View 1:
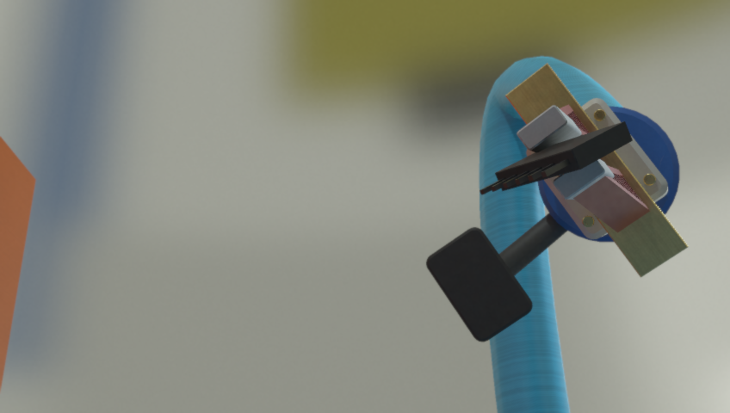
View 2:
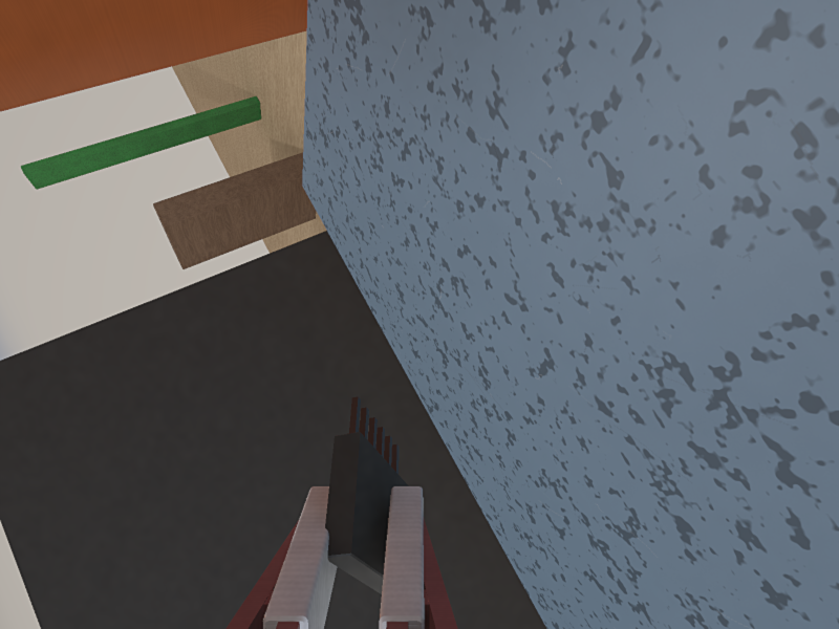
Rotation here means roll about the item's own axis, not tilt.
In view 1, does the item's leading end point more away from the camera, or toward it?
toward

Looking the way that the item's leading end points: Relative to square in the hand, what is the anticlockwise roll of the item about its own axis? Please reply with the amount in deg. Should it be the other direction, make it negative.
19
